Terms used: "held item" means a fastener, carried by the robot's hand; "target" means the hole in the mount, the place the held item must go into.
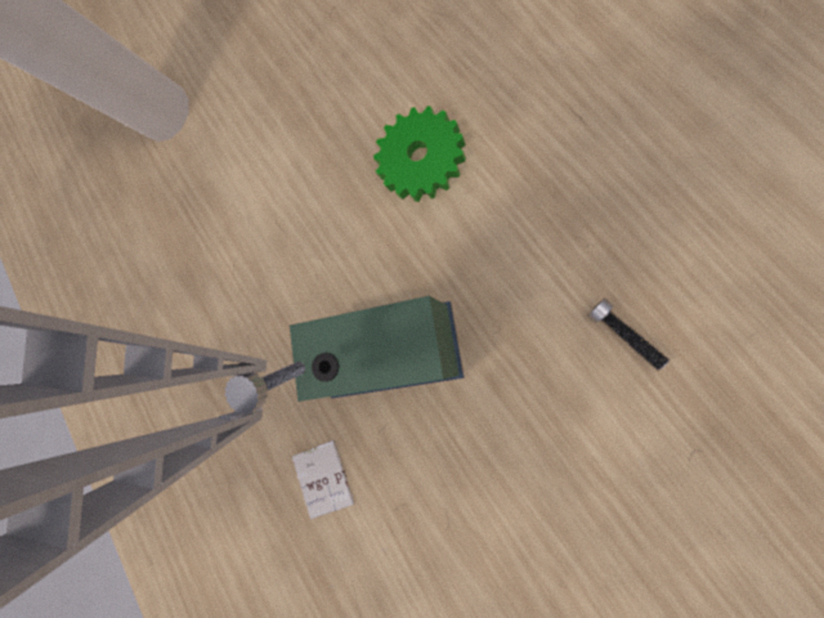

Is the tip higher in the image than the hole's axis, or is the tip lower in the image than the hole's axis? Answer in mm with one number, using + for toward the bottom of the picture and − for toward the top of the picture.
-0.2
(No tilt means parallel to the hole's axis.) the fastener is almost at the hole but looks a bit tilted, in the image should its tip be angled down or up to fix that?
its tip should be angled down.
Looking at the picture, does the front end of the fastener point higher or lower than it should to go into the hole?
higher
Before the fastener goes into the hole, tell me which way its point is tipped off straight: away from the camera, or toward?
Toward
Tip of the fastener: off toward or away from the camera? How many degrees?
Toward, 2°
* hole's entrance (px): (324, 367)
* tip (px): (299, 367)
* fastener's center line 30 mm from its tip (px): (256, 388)
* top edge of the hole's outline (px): (324, 360)
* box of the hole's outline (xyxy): [318, 360, 330, 374]
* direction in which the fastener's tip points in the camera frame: [0.30, -0.13, 0.94]
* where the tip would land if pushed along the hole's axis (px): (323, 366)
